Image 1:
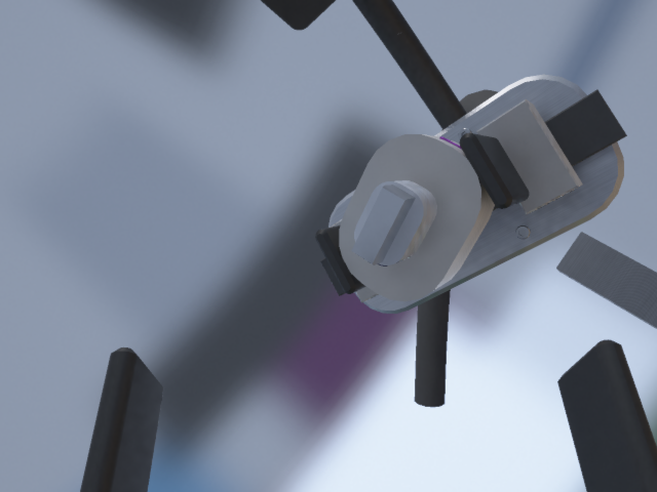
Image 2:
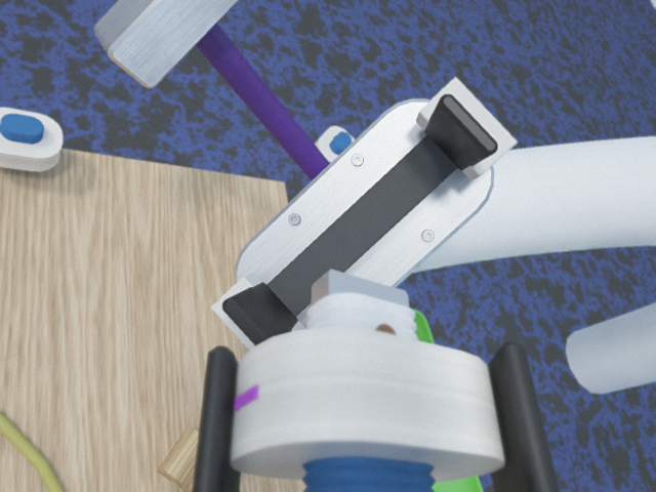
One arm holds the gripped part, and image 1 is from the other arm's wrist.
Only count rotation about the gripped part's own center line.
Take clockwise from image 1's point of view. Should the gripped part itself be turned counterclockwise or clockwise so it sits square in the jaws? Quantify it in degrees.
Clockwise, 31°
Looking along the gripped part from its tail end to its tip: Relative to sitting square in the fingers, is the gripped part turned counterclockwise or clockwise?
Clockwise
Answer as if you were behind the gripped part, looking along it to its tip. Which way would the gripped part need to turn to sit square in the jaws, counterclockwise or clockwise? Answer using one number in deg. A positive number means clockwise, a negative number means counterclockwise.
-31
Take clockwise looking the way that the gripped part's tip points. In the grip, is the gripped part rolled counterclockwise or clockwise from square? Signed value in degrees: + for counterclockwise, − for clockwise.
-31
